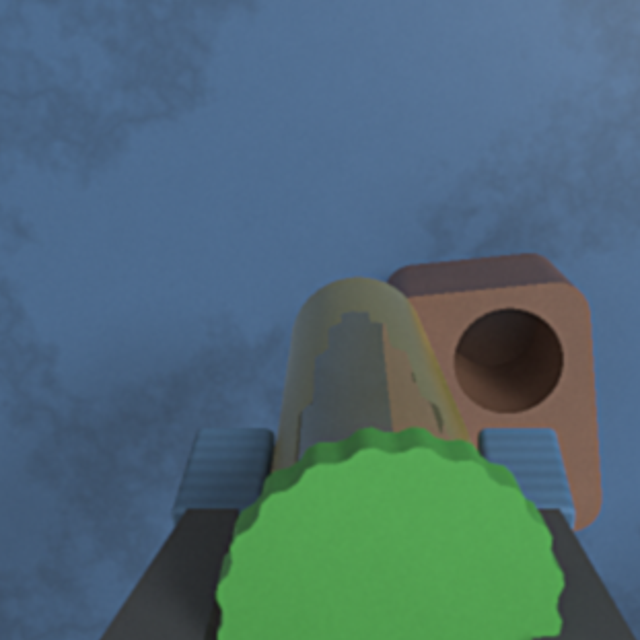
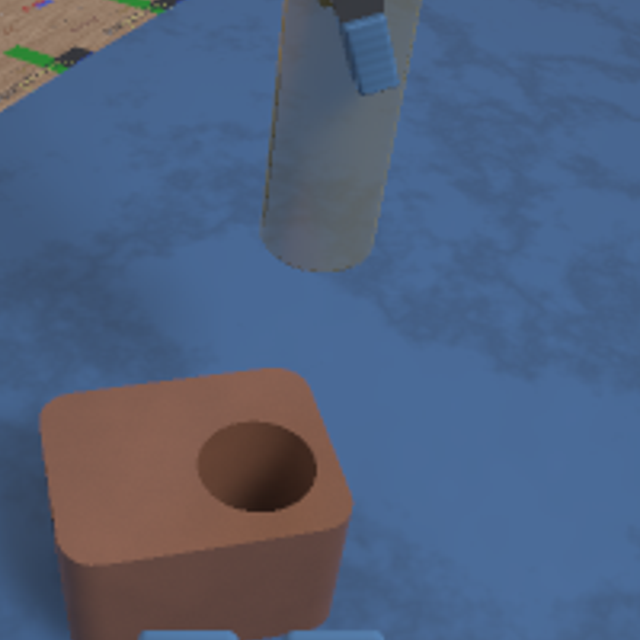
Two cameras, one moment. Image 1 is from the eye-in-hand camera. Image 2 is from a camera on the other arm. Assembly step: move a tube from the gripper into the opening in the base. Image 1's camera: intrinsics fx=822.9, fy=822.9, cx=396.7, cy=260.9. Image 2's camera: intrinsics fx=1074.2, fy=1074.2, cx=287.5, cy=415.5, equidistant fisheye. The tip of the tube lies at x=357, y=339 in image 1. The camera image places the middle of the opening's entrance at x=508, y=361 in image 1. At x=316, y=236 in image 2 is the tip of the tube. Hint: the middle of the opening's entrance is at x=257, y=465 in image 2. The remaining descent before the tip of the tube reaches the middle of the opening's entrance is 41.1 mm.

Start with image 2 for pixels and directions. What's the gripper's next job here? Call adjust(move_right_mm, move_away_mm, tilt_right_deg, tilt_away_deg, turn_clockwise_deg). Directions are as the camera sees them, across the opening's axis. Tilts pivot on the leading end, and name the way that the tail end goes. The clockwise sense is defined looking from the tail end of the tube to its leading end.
adjust(-8.1, -42.3, -1, 5, 0)
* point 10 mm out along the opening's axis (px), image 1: x=513, y=373
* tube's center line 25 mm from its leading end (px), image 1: x=362, y=377
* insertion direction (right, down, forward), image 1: [0.00, -0.18, 0.98]
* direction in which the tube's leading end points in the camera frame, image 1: [-0.09, -0.19, 0.98]
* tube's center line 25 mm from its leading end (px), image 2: x=328, y=158
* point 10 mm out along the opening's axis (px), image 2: x=259, y=438
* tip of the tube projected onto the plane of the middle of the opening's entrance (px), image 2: x=301, y=354
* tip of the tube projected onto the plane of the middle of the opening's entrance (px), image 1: x=364, y=297
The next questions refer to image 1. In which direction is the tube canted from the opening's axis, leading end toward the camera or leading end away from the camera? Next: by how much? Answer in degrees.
1.3 deg toward
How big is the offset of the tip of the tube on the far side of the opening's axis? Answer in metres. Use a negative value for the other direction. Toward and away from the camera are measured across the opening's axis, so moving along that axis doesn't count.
-0.0247
